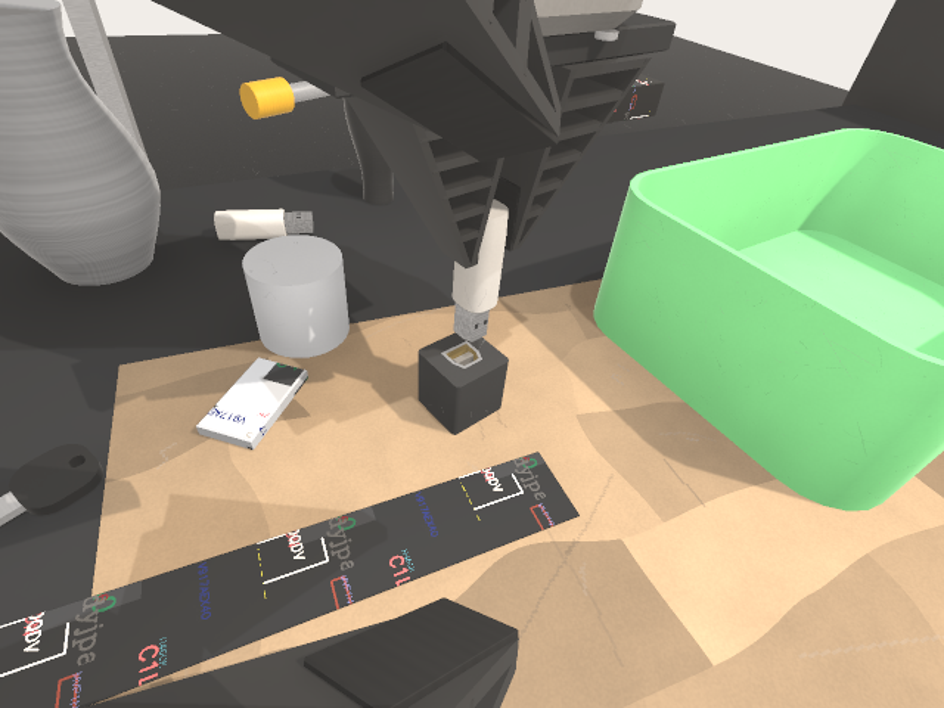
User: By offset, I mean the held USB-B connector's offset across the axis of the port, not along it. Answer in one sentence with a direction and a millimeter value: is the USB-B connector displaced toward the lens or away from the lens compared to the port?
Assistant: It is displaced 3 mm away from the lens.
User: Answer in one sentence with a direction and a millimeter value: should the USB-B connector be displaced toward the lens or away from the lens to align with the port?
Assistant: It should be displaced 3 mm toward the lens.
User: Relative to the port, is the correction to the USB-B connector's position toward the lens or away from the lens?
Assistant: Toward the lens
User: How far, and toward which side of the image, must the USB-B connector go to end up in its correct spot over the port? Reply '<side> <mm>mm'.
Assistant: left 2mm
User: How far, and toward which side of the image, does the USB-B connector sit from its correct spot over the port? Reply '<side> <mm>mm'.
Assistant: right 2mm
